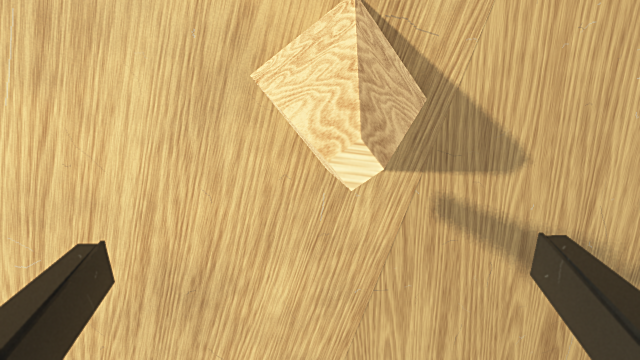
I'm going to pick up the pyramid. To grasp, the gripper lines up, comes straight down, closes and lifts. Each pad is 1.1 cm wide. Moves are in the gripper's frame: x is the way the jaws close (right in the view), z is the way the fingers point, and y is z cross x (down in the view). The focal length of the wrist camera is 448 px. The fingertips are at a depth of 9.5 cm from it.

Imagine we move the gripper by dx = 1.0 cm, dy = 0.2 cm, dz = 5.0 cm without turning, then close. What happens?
It slips out as the fingers close.

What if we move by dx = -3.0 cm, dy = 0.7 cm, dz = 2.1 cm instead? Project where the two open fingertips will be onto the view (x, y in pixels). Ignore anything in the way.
(35, 240) and (380, 233)

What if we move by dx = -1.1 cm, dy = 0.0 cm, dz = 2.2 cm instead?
(101, 214) and (451, 207)
